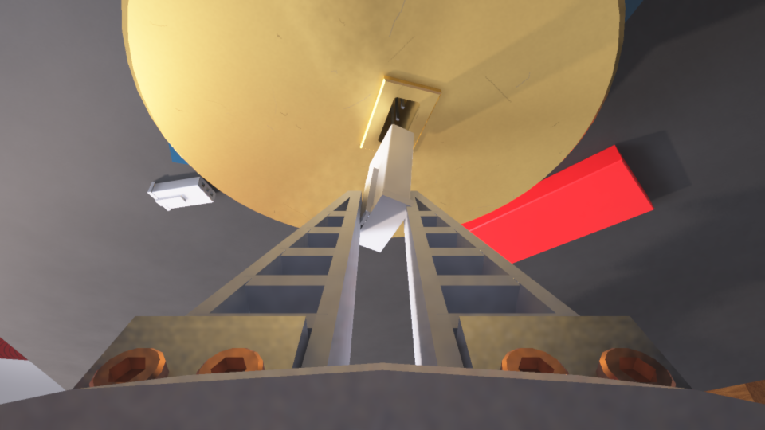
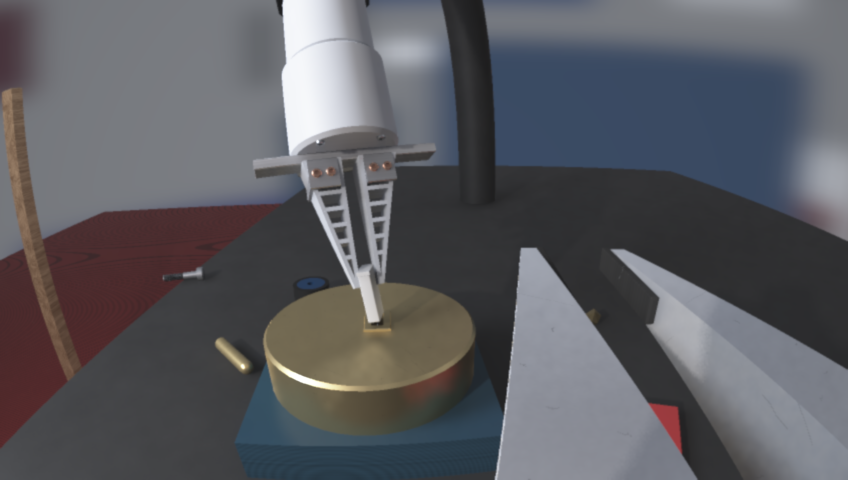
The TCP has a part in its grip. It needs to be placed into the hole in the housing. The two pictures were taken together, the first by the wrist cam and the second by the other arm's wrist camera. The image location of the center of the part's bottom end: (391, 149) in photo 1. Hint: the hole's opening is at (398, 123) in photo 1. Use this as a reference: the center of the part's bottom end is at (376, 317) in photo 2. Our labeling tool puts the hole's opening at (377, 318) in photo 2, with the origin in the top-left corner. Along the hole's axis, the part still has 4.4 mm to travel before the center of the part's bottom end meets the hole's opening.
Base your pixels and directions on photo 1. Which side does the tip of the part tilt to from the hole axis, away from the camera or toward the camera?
Away
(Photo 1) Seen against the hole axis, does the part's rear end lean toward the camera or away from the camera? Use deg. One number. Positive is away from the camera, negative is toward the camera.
-10
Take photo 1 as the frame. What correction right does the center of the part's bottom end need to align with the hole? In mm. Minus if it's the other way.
2.3
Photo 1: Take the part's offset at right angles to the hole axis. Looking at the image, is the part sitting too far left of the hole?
Yes
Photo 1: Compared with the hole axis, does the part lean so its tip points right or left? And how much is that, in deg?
6 deg right
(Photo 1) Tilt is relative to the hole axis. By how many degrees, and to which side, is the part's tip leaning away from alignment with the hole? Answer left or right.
6 degrees, right
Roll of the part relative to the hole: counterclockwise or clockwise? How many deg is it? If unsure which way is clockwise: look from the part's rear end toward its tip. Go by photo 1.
7 deg clockwise
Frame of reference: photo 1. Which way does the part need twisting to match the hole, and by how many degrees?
Counterclockwise, 7°
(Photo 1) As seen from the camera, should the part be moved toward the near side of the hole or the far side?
near
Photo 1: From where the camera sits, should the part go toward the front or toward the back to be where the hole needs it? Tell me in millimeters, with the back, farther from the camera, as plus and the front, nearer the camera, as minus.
-5.5 mm
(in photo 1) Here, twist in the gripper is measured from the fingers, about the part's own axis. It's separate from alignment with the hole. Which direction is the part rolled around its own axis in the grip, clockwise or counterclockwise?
Clockwise
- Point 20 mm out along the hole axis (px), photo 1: (401, 178)
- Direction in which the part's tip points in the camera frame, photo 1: [0.09, -0.70, 0.71]
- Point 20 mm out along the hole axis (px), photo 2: (375, 287)
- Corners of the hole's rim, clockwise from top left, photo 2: (371, 312), (383, 312), (383, 325), (370, 325)
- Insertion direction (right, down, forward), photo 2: [0.01, 0.95, 0.31]
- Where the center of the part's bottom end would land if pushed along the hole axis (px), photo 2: (376, 323)
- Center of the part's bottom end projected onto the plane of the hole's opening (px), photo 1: (390, 138)
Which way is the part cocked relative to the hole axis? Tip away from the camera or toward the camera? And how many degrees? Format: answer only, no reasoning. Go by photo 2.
8 deg toward
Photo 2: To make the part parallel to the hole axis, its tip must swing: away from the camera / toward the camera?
Away
